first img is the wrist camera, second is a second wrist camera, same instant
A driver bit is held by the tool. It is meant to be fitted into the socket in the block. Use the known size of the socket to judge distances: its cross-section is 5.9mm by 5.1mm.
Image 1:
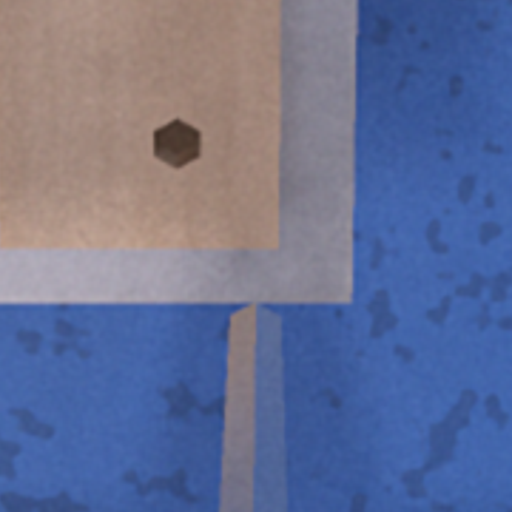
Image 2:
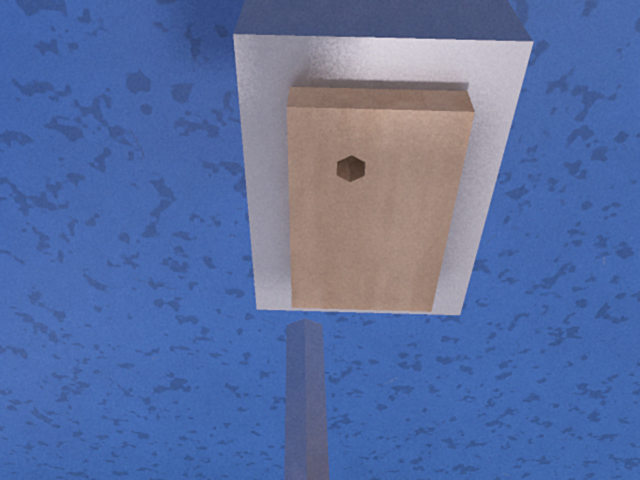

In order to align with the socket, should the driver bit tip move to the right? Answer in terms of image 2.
Yes

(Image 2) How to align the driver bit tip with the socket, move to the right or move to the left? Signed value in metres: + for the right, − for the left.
0.006

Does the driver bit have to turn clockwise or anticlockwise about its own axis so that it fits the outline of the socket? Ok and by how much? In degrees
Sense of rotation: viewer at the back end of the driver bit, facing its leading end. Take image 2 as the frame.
0°

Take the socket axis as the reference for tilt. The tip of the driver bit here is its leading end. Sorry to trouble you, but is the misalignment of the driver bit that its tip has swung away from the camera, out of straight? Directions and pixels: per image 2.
No

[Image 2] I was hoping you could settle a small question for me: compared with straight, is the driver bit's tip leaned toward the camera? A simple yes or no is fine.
Yes

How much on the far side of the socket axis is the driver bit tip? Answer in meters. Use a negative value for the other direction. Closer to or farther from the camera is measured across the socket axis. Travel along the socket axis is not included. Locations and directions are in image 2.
-0.005

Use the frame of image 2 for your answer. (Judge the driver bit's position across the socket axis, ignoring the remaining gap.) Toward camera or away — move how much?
5 mm away from the camera.

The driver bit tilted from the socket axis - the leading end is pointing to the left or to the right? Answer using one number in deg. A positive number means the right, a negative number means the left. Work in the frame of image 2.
-3
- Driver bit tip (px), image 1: [255, 328]
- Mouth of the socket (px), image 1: [177, 143]
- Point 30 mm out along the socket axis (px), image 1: [178, 236]
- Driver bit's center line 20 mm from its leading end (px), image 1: [254, 425]
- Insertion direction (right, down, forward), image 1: [0.00, -0.14, 0.99]
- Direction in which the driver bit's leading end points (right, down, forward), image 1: [0.06, -0.10, 0.99]
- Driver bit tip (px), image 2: [304, 329]
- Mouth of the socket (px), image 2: [350, 168]
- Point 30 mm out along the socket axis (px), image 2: [354, 291]
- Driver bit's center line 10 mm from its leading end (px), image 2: [305, 403]
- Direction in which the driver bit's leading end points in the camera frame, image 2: [-0.03, -0.69, 0.72]
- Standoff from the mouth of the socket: 0.041 m
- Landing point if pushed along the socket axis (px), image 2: [314, 146]
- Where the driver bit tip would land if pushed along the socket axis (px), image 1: [236, 183]

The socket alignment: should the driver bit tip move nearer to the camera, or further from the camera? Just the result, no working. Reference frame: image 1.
Nearer
